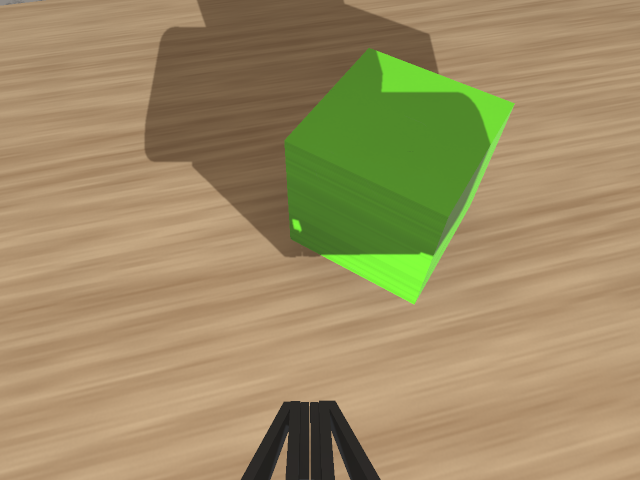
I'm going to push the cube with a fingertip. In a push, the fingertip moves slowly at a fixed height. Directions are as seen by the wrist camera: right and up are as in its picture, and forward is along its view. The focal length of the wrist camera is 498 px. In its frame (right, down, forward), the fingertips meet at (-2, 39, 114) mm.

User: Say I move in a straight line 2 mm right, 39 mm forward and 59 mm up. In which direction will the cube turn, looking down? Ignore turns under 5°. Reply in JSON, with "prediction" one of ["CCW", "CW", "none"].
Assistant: {"prediction": "CW"}

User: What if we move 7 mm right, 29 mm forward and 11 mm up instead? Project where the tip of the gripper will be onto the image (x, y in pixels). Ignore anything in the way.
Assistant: (337, 336)

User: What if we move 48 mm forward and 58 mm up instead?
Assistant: (312, 180)
